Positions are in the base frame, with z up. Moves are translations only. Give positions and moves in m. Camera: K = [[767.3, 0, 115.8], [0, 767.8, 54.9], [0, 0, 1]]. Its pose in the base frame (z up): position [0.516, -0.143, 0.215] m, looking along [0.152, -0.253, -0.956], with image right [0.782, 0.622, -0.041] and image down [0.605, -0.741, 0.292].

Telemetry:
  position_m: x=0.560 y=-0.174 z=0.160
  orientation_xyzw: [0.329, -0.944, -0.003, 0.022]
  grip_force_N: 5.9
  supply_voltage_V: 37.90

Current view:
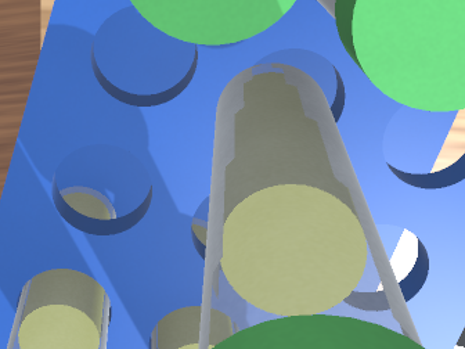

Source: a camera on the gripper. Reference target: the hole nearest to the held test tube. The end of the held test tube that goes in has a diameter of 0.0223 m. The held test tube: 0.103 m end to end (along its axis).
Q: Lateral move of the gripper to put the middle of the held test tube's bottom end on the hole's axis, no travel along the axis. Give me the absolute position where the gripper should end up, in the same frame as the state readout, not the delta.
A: x=0.567 y=-0.172 z=0.160
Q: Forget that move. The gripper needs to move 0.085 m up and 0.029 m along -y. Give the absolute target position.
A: x=0.560 y=-0.203 z=0.245
